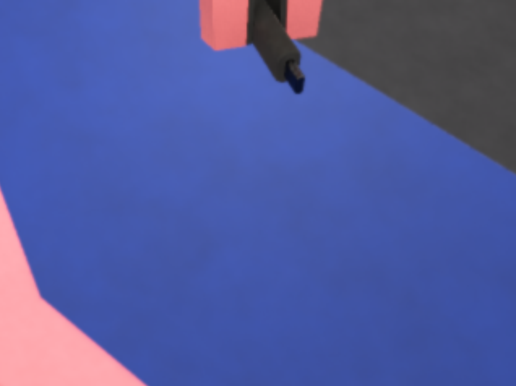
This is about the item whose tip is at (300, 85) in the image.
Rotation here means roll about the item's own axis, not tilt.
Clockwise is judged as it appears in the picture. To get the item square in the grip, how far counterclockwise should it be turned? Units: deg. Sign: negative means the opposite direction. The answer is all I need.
-10
